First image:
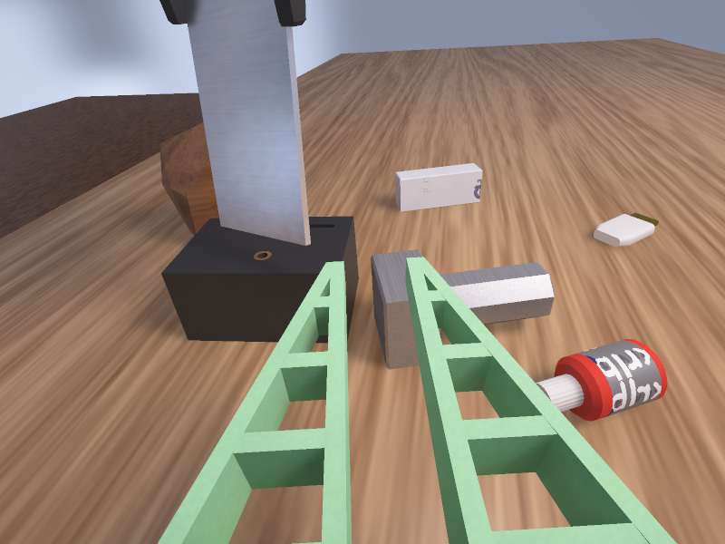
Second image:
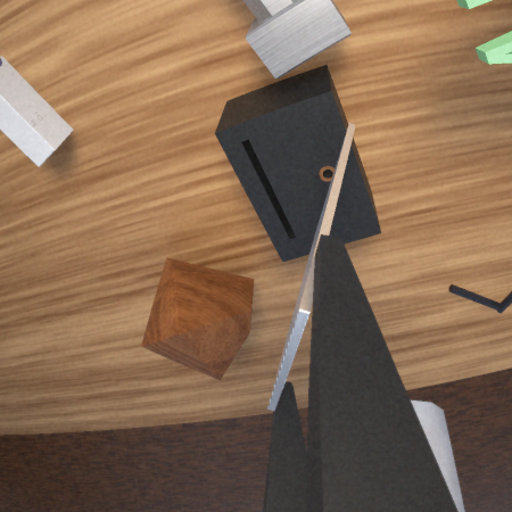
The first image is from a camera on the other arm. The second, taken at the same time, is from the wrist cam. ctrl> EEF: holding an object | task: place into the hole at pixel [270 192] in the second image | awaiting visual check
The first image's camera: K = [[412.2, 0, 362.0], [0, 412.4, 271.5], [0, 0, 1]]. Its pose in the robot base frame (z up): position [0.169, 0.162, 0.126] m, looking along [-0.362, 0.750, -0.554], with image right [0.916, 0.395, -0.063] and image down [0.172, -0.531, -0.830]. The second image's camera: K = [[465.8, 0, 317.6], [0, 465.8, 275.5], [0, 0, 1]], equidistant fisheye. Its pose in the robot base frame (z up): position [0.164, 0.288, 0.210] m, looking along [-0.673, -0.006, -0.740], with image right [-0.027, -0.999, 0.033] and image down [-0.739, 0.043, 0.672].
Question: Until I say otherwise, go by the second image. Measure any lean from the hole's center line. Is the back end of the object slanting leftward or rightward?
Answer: It slants leftward.
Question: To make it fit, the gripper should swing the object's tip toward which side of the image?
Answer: Left
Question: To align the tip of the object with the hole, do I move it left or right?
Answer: Left
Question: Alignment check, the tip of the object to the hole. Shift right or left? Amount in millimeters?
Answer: Left, 27 mm
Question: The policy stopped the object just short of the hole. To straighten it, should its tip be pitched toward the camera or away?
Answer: Its tip should be pitched away from the camera.
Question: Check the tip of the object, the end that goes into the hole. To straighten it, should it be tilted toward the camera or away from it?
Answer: Away from it
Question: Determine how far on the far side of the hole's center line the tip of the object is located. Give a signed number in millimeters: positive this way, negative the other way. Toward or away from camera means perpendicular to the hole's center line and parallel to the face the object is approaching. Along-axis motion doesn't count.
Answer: -13
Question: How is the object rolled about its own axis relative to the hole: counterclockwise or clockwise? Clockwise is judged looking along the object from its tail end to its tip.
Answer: Clockwise
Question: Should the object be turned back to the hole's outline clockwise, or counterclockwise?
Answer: counterclockwise
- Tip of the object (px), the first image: (261, 234)
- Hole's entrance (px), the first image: (278, 226)
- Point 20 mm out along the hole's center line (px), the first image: (271, 187)
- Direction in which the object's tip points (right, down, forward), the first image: [0.04, 0.93, 0.36]
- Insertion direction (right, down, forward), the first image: [0.06, 0.83, 0.55]
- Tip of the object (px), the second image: (334, 179)
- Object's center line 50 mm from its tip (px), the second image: (311, 267)
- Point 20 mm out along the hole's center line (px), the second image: (268, 219)
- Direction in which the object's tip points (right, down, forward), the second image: [0.18, -0.71, 0.68]
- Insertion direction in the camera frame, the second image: [-0.03, -0.67, 0.74]
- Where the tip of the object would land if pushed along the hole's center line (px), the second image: (333, 165)
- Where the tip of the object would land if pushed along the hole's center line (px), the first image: (267, 259)
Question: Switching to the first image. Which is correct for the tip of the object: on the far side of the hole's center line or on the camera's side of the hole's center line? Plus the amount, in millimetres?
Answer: Camera's side, 29 mm
